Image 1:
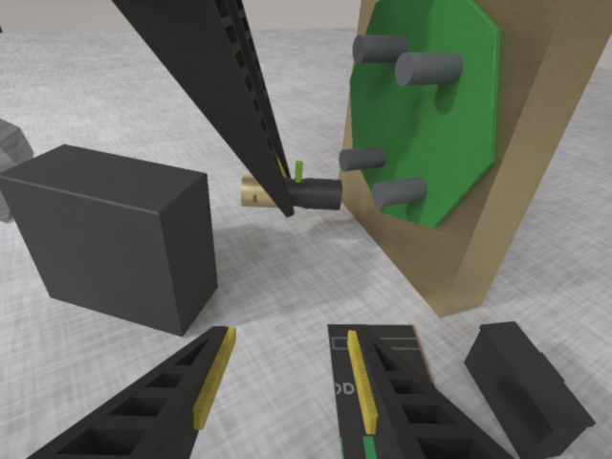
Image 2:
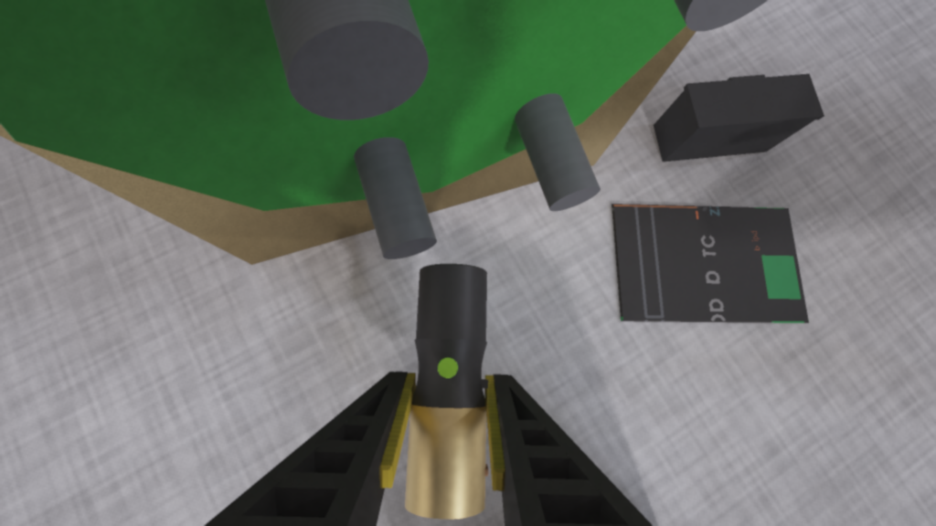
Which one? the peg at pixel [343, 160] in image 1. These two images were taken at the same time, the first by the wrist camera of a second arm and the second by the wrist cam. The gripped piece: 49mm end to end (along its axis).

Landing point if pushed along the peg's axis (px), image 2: (448, 255)
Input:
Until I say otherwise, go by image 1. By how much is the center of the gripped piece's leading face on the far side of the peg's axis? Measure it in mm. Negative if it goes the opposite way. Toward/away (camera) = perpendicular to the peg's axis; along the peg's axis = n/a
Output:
0.5
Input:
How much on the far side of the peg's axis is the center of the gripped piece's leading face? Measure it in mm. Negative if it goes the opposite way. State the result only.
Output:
0.5
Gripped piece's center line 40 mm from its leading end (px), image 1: (261, 191)
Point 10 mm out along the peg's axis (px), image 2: (425, 296)
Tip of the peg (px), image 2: (410, 249)
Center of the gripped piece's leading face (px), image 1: (339, 195)
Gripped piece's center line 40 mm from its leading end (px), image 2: (446, 457)
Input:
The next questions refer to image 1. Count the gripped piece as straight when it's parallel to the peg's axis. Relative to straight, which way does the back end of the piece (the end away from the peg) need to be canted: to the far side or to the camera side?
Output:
Camera side
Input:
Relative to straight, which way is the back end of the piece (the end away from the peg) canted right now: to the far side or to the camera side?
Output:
Far side
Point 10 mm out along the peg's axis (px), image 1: (325, 162)
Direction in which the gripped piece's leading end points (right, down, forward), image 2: [0.03, -0.97, 0.23]
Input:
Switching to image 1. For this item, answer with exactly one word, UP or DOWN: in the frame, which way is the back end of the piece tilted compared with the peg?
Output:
UP
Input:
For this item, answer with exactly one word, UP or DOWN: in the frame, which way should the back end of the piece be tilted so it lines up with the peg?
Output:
DOWN
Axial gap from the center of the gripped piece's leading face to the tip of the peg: 3.8 mm
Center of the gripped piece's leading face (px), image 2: (453, 271)
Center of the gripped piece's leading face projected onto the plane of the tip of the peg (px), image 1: (346, 194)
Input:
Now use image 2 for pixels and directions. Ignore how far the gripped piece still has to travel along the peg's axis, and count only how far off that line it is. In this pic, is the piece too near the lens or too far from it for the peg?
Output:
Too far
